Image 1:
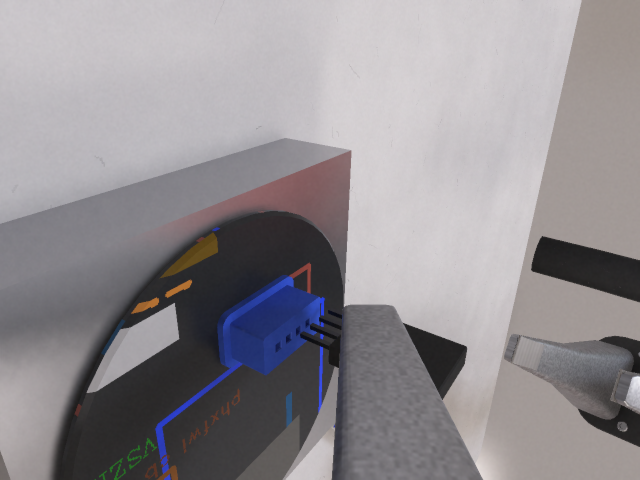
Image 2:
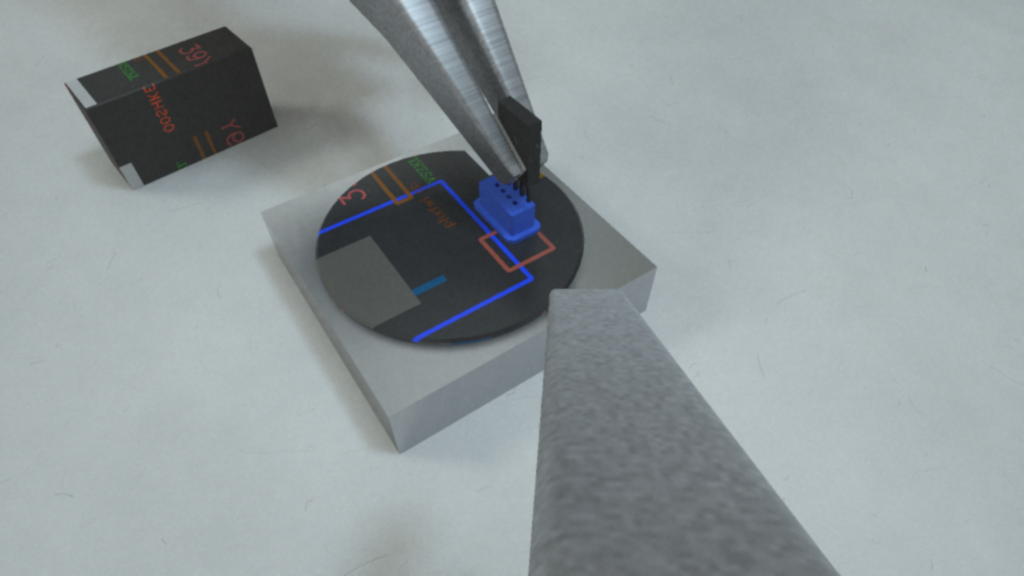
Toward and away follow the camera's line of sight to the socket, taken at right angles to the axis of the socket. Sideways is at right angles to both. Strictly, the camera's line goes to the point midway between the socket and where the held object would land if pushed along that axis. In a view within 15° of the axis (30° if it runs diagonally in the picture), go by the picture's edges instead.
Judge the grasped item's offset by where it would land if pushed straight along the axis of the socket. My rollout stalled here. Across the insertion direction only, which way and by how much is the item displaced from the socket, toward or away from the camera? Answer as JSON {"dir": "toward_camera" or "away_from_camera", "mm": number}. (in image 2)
{"dir": "toward_camera", "mm": 2.6}
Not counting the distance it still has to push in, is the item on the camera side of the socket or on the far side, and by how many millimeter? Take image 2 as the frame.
On the camera side, 2.6 mm.
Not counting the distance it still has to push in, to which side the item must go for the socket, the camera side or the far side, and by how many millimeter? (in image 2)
To the far side, 2.6 mm.
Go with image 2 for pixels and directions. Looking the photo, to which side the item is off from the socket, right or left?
Right
